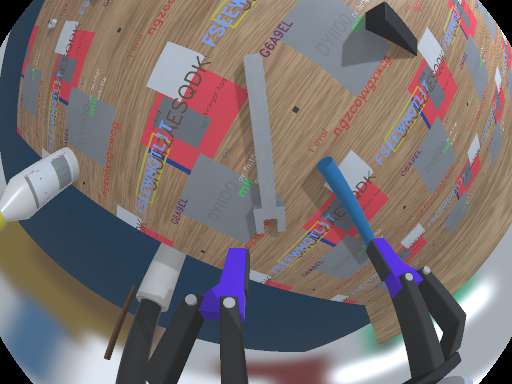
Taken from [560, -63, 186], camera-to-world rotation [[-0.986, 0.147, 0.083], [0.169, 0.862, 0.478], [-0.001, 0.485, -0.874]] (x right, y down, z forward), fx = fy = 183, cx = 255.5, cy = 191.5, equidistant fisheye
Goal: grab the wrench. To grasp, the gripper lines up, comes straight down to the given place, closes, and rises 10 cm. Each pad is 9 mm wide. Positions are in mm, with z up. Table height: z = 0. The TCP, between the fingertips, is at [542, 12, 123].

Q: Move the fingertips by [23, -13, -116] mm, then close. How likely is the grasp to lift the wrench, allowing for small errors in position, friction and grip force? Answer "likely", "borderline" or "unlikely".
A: borderline

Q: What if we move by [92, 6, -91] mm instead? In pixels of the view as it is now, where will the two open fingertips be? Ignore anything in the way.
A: [168, 197] and [230, 197]

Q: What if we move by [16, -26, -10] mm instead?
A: [207, 206] and [342, 203]

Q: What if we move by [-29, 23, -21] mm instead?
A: [299, 247] and [381, 238]

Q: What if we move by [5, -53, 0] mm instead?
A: [210, 156] and [377, 158]
